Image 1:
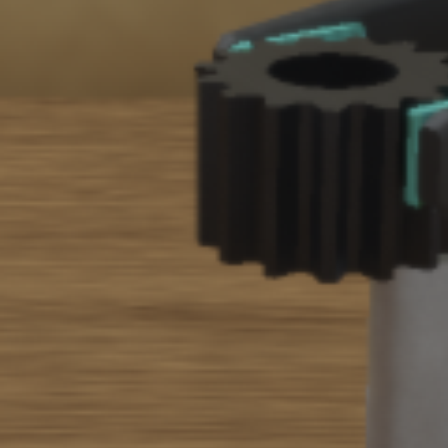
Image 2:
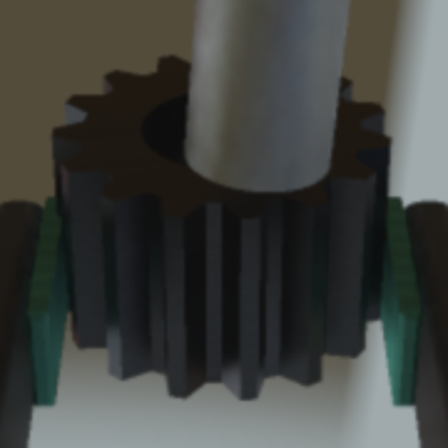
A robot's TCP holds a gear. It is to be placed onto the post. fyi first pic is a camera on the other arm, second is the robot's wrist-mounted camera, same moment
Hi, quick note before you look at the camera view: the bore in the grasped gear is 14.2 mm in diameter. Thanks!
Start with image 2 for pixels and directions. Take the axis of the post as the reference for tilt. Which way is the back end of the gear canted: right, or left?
It's canted right.
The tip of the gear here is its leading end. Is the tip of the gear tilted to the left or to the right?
The tip is tilted to the left.
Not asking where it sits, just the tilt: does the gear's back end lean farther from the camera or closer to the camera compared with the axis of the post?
farther
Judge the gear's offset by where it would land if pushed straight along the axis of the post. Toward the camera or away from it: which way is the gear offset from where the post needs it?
Away
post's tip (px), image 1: (422, 249)
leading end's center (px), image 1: (329, 232)
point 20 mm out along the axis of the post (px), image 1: (428, 75)
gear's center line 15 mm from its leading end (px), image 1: (331, 102)
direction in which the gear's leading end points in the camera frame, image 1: [0.01, 0.94, 0.33]
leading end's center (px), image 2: (222, 128)
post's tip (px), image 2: (257, 157)
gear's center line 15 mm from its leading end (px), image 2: (222, 269)
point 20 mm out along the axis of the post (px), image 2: (237, 362)
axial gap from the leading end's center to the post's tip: 3.2 mm
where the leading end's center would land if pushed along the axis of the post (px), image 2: (224, 94)
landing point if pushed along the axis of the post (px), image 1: (328, 260)
